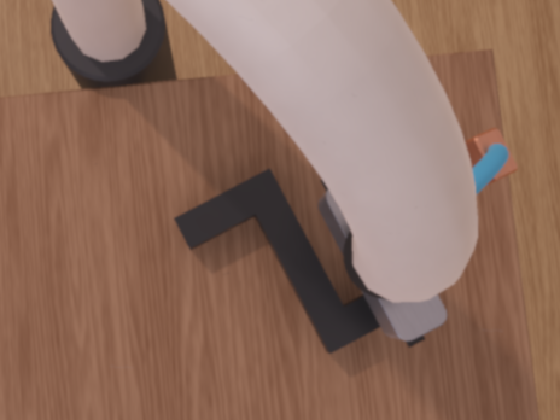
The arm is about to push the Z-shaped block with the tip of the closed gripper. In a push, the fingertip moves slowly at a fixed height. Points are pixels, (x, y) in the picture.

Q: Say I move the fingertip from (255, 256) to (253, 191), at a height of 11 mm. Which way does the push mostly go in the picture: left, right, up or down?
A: up

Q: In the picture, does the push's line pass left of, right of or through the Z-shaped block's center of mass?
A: Left of it

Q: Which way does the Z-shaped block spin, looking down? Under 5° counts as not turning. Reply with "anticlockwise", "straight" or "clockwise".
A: clockwise
